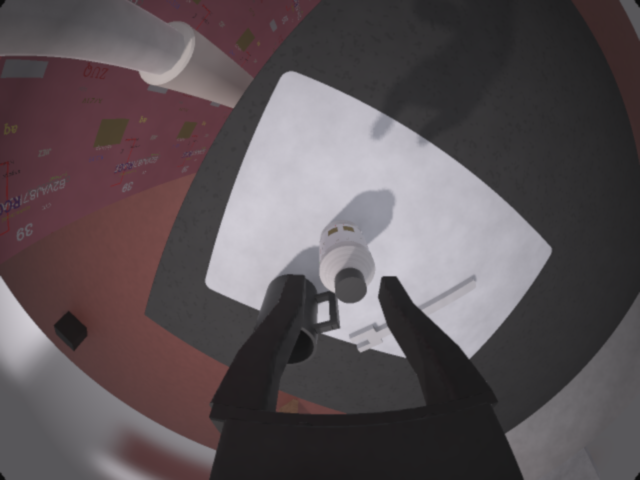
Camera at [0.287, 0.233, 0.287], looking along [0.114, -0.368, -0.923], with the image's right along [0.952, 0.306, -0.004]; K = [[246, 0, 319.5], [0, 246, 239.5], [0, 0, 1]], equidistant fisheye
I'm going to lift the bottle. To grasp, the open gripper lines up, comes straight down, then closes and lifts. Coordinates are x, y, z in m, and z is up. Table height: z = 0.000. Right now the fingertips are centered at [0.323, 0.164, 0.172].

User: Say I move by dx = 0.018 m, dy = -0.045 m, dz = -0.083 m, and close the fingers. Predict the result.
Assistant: A finger hits the bottle on the way in.
